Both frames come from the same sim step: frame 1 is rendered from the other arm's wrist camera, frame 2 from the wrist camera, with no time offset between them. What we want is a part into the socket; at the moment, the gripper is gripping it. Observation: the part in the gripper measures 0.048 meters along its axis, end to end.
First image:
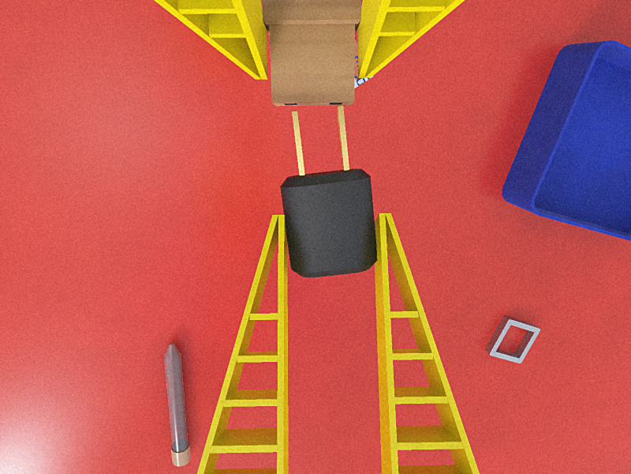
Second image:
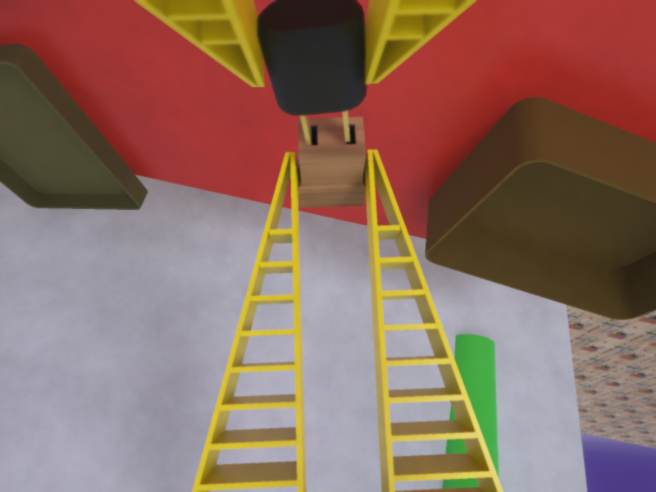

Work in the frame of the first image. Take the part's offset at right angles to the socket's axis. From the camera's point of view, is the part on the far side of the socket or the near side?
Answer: The near side
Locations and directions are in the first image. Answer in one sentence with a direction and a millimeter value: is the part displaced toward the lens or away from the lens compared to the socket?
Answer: It is displaced 1.6 mm toward the lens.
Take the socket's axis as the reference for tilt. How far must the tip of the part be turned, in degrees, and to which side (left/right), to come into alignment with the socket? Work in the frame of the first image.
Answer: 6 degrees, right
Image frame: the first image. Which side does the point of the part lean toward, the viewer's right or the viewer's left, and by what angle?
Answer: The viewer's left, 6°
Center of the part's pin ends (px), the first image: (317,108)
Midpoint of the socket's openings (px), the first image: (313,104)
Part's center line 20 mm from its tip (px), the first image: (325,179)
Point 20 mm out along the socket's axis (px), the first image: (314,174)
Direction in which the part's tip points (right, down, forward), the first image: [-0.11, -0.97, -0.21]
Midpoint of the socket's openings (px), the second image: (331,134)
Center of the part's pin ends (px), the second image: (328,136)
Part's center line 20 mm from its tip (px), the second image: (321,93)
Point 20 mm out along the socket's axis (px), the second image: (331,91)
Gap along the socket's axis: 1.2 mm
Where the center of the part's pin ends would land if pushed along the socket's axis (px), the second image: (328,138)
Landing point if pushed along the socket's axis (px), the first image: (317,103)
